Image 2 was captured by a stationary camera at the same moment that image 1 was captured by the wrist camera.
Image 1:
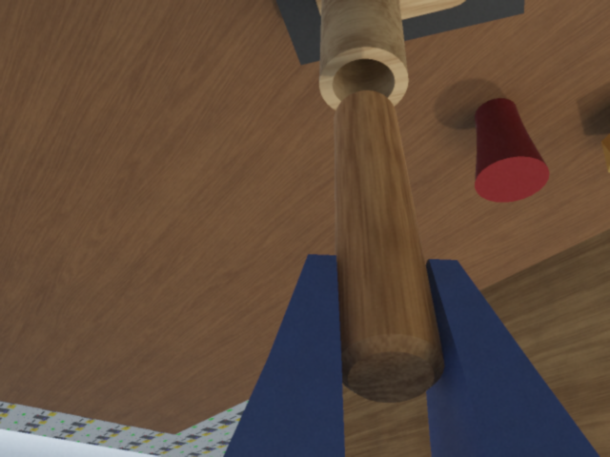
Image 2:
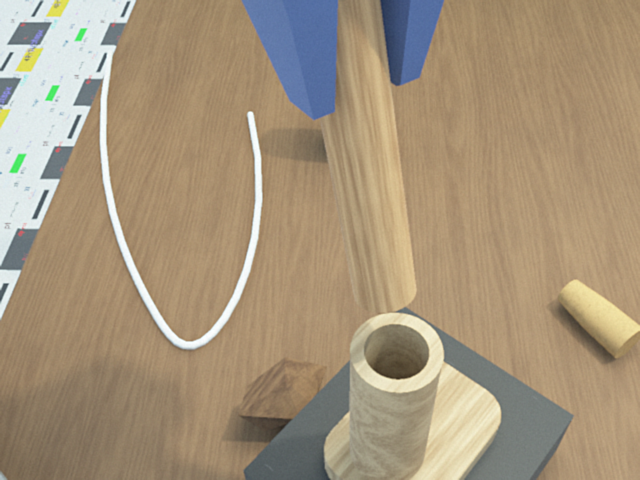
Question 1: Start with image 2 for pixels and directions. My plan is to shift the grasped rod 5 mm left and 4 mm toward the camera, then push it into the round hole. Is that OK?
Not yet. That move goes the wrong way. Swing the grasped rod's rear end 10.1° right and 12.0° toward the camera, pivoting on its tip. Move the grasped rod 5 mm right and 4 mm toward the camera. Then guide it straight in.
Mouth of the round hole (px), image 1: (363, 84)
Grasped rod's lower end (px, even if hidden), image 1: (364, 116)
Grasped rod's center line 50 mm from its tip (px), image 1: (375, 220)
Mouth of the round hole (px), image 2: (396, 351)
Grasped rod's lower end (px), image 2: (385, 297)
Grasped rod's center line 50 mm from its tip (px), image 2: (362, 148)
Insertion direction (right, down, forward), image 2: [0.03, 0.65, 0.76]
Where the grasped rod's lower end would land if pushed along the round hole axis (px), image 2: (383, 337)
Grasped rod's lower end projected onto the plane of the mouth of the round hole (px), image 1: (362, 68)

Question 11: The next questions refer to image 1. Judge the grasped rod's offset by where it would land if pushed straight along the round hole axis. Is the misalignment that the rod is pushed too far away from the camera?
No

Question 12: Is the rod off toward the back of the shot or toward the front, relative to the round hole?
Toward the front

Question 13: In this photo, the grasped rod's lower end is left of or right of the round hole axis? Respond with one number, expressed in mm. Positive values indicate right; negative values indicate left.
0
